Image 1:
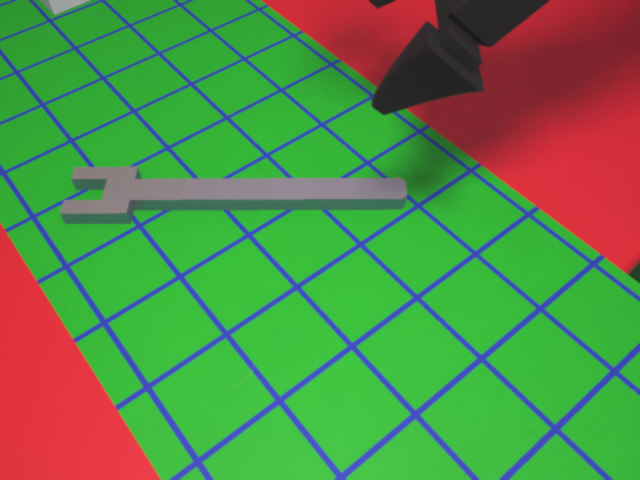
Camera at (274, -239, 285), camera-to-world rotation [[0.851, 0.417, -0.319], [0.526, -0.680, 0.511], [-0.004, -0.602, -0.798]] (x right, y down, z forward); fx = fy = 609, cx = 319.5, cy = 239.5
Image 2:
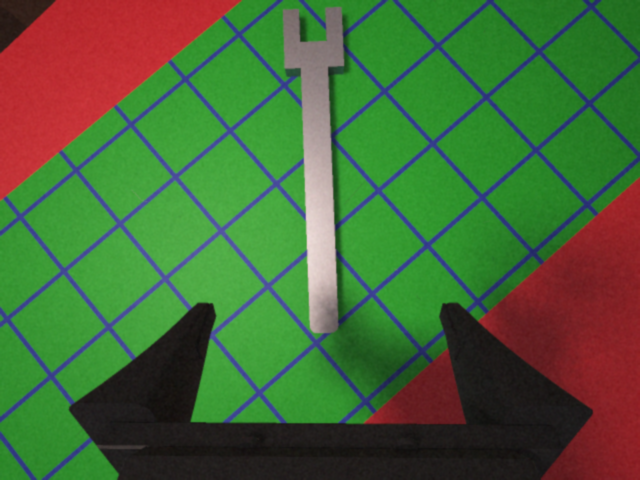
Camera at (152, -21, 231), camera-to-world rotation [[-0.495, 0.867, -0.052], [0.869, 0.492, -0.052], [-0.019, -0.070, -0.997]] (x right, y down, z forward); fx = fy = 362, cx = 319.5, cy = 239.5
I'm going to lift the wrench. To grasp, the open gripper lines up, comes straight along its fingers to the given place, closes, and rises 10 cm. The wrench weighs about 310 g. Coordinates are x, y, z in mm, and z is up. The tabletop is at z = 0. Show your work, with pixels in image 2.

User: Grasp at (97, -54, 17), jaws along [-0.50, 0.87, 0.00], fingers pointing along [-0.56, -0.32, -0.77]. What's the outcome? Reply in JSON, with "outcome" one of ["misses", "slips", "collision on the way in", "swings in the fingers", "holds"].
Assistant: Open fingertips: (260, 160) and (388, 159)
Their height above the table: 17 mm
Way in: clear.
Between the pads: nothing. They close 6 mm short of it.
Answer: {"outcome": "misses"}
